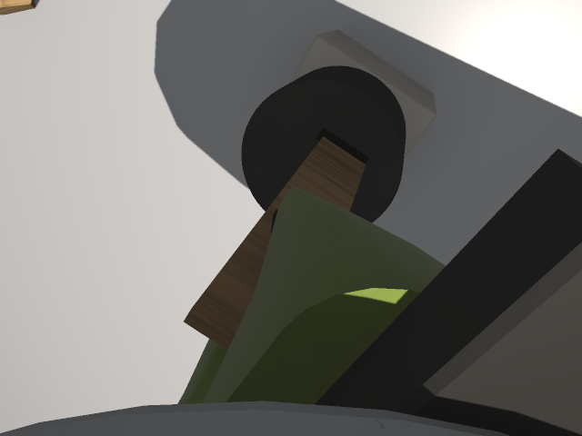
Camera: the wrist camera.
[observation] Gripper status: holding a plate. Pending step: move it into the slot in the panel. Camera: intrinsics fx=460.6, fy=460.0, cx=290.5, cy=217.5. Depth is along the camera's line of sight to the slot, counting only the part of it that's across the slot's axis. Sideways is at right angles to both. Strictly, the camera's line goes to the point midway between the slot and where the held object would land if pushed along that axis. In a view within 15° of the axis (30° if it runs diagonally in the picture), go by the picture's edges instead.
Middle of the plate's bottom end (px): [342, 154]
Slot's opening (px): [342, 148]
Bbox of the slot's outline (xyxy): [315, 126, 369, 169]
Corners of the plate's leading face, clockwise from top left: [323, 136], [365, 164], [360, 171], [318, 143]
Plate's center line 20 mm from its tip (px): [331, 173]
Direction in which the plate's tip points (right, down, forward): [0.25, -0.40, 0.88]
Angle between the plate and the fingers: 15 degrees
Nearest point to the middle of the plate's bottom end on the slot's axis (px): [340, 152]
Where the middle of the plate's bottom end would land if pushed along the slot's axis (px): [344, 149]
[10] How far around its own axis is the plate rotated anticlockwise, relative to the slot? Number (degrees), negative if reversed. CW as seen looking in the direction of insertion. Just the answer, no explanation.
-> 0
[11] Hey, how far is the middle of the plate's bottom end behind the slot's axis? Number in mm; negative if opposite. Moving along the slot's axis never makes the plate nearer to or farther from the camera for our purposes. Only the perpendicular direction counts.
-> 0.2
